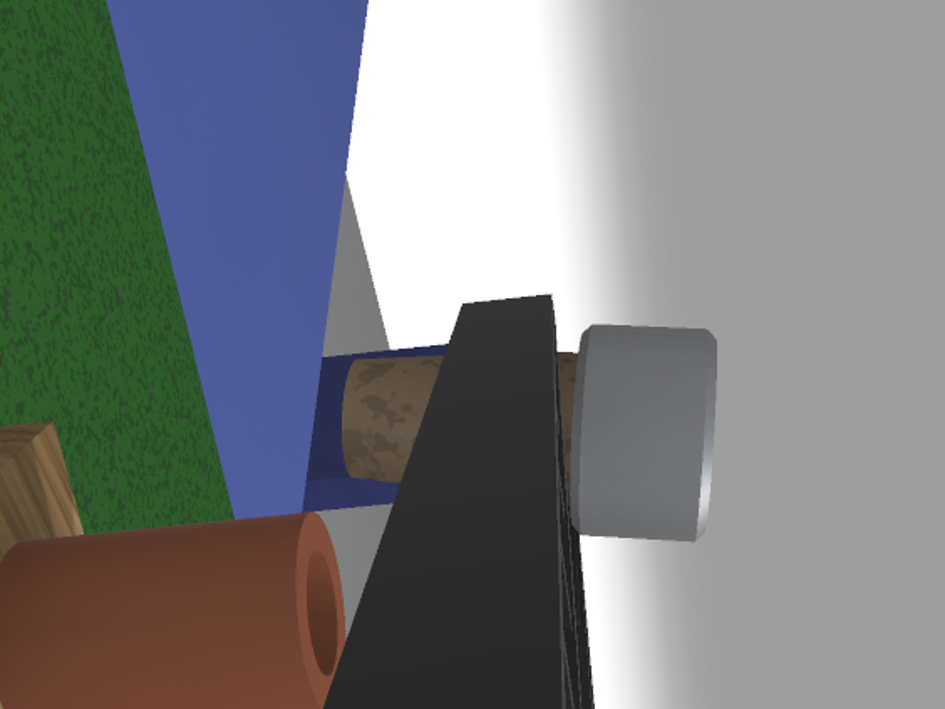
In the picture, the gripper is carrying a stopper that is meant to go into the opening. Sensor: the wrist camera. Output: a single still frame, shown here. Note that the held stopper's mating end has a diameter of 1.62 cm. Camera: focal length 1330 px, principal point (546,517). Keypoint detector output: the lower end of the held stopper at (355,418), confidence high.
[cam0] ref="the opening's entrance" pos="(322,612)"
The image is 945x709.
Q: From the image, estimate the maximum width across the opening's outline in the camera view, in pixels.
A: 127 px
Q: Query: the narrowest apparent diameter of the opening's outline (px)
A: 29 px
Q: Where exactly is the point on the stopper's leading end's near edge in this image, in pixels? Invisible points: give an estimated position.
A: (341,414)
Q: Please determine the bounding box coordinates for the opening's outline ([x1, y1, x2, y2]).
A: [306, 549, 337, 675]
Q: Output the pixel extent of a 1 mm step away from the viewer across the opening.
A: 1.8
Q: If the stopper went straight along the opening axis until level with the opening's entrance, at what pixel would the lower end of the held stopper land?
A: (232,431)
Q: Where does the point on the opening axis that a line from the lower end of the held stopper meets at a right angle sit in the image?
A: (423,603)
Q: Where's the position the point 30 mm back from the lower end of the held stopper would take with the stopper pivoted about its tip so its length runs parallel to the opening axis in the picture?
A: (631,389)
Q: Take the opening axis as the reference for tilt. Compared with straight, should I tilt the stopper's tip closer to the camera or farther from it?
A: Closer to the camera.
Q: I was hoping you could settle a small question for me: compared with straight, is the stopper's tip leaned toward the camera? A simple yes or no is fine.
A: No
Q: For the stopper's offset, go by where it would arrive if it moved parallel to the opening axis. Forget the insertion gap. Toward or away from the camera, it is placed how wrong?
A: Too much toward the camera
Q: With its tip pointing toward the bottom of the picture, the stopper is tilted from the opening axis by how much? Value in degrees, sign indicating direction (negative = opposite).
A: -9
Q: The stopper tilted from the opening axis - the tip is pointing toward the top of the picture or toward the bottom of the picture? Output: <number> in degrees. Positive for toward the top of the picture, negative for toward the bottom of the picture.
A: 9
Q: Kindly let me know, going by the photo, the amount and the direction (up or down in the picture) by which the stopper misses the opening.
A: Up, 22.9 mm
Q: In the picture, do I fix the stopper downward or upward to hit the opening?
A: Fix it downward in the picture.
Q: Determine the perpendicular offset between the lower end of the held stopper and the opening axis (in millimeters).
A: 41.0 mm
